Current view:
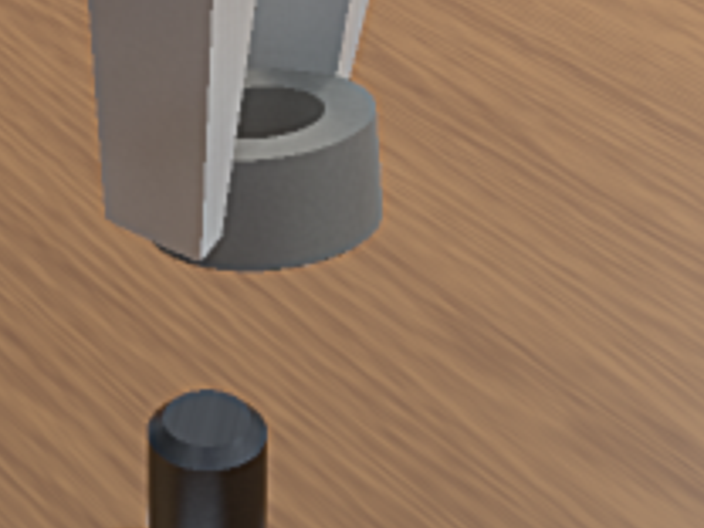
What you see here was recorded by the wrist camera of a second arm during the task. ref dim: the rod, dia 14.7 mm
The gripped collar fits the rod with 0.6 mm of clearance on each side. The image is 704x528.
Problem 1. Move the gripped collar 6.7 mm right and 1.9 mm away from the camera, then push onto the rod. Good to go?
No. That move goes the wrong way. Swing the gripped collar's back end 5° right and 9° toward the camera, pivoting on its bottom. Shift the gripped collar 6.7 mm left and 1.9 mm away from the camera. Then guide it straight on.
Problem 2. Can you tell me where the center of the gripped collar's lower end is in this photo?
(264, 219)
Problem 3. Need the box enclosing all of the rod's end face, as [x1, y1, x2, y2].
[163, 389, 251, 446]
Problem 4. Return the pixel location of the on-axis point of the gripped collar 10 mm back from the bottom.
(257, 139)
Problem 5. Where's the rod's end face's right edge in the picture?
(251, 418)
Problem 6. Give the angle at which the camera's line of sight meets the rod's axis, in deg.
52°
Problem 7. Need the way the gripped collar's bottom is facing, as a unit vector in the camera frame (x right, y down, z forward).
[0.09, 0.96, 0.26]
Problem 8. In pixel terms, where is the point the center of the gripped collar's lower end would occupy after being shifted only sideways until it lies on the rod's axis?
(206, 210)
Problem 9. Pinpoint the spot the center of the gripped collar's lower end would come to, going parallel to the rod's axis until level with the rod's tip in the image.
(262, 428)
